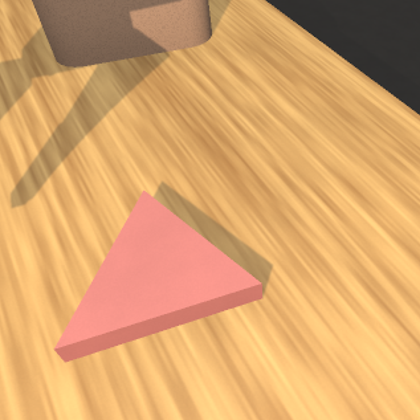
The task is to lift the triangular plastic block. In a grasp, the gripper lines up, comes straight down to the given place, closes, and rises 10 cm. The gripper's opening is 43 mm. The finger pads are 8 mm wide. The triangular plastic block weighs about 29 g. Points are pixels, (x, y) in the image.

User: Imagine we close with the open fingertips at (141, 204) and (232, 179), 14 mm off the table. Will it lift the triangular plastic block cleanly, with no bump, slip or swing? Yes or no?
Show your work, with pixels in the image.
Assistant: Way in: clear.
Between the pads: nothing. They close 2 mm short of it.
Answer: No
